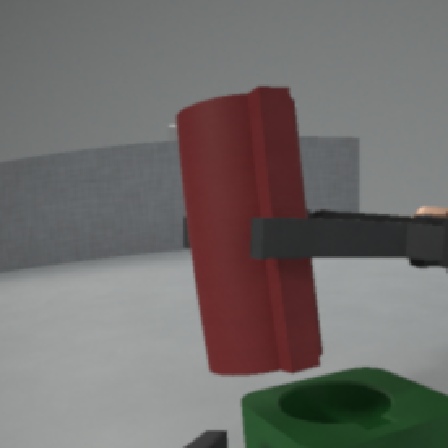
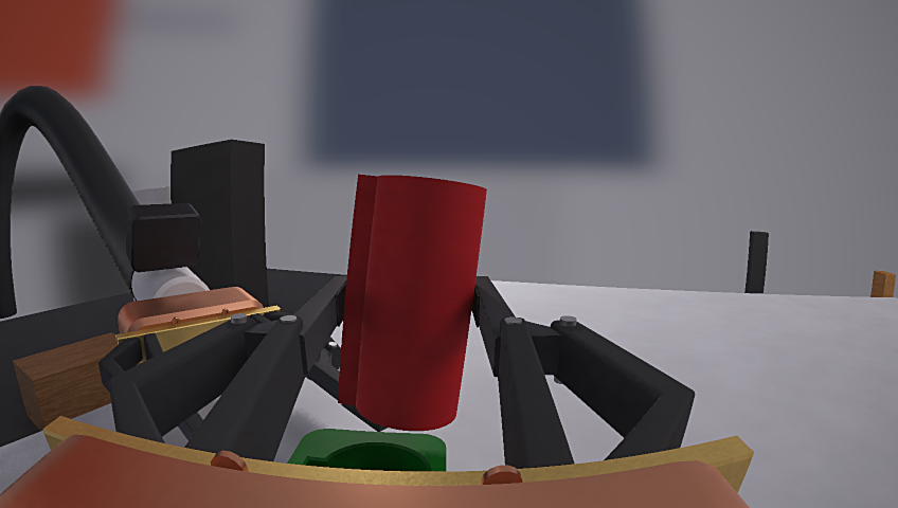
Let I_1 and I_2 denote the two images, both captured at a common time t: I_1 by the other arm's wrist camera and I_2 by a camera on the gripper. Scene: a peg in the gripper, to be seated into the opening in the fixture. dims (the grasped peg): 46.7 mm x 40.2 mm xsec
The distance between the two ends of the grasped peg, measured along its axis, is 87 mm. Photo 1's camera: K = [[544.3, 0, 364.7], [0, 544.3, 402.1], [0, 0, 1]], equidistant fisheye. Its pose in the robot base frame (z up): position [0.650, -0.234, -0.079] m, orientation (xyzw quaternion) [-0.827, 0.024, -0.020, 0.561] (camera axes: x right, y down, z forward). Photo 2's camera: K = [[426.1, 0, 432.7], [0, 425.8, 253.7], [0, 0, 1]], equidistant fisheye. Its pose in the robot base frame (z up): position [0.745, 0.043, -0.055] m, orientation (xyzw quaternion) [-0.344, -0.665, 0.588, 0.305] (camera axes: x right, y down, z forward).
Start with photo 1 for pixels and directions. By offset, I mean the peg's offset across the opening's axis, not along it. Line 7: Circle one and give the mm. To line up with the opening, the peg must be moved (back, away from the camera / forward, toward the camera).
Back, away from the camera, 2 mm
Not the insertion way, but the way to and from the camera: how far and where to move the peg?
2 mm farther from the camera
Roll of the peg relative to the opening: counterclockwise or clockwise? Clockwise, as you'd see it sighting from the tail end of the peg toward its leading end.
Counterclockwise
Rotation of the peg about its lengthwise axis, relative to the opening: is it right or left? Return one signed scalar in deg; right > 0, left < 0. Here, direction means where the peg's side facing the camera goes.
2
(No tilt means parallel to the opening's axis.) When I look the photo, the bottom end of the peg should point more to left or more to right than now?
left
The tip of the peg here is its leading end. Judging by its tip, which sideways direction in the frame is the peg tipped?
Right
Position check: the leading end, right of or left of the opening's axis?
Left
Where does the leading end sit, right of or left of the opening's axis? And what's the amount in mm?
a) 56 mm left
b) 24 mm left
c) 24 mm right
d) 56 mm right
b
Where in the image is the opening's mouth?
[336, 399]
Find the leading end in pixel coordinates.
[266, 359]
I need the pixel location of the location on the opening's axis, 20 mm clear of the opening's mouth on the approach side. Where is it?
[335, 346]
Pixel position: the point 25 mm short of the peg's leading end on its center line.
[255, 288]
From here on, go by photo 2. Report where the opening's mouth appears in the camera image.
[373, 471]
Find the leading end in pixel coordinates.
[406, 406]
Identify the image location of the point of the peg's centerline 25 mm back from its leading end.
[412, 348]
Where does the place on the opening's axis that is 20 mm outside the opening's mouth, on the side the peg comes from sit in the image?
[370, 426]
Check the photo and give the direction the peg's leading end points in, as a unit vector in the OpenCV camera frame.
[-0.12, 0.99, 0.08]
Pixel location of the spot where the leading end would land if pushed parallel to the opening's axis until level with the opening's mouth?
[407, 442]
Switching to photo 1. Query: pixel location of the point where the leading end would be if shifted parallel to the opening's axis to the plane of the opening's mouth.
[268, 404]
